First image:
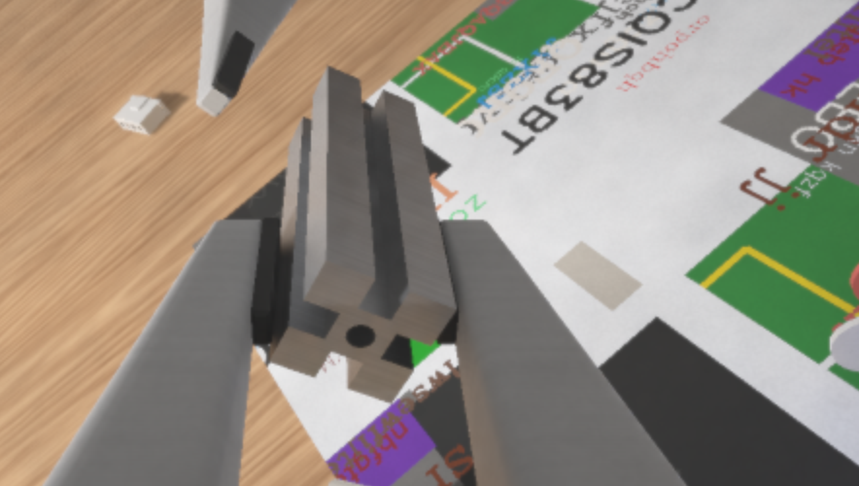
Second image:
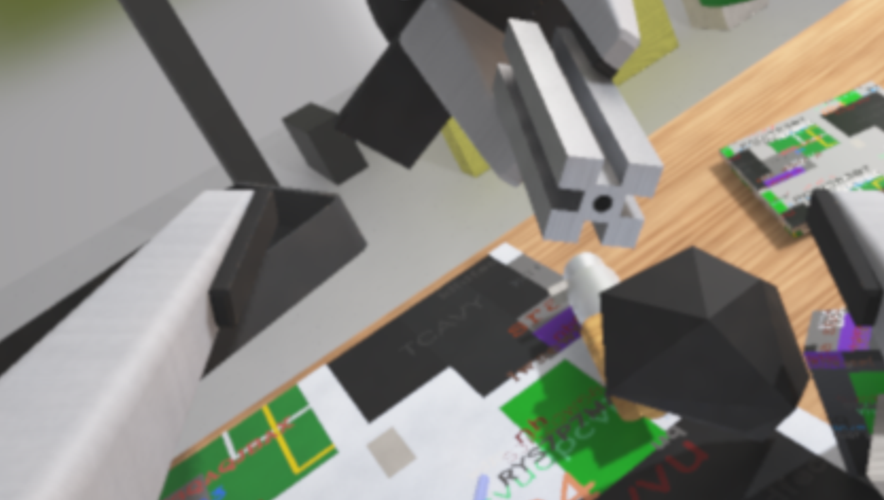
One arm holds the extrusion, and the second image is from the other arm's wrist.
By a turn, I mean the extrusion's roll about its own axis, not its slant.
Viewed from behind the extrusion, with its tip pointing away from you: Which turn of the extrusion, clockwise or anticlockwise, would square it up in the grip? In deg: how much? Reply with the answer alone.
anticlockwise, 25 degrees
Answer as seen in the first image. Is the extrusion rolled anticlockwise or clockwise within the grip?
clockwise
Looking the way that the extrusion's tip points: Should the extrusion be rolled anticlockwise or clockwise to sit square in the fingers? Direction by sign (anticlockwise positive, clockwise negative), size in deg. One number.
25
